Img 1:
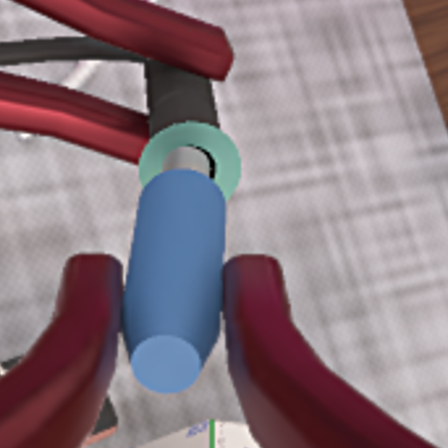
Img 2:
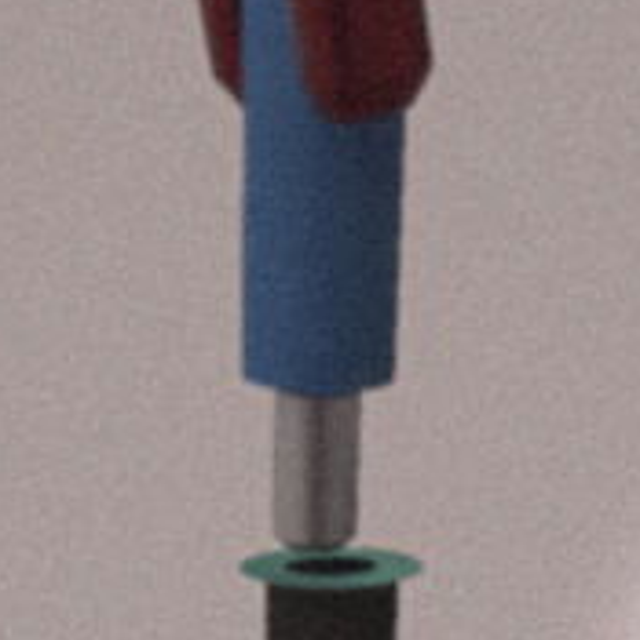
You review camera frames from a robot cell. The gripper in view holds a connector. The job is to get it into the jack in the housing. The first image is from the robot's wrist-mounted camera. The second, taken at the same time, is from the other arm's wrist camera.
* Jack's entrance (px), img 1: (190, 169)
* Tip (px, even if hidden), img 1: (186, 165)
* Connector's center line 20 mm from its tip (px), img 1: (177, 248)
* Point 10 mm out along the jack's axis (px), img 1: (195, 209)
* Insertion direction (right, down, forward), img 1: [-0.03, -0.49, 0.87]
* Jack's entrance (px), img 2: (331, 566)
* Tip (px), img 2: (314, 544)
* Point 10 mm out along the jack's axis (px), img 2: (330, 412)
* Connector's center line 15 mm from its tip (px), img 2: (319, 310)
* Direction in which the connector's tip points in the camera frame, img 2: [-0.03, 0.91, 0.42]
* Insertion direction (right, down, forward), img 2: [0.01, 0.94, 0.33]
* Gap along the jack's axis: 1.7 mm
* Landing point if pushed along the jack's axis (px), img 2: (314, 569)
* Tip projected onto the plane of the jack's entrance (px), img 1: (185, 158)
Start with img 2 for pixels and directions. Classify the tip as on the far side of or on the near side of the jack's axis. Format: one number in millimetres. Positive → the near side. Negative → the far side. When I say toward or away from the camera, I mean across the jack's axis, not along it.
+1.0
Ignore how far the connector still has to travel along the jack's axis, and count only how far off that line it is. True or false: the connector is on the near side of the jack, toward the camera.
True
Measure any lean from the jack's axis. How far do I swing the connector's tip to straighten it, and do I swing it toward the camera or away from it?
5.7°, toward the camera
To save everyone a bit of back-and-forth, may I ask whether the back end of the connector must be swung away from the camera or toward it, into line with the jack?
Away
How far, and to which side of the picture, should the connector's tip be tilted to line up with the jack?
1.8° to the right
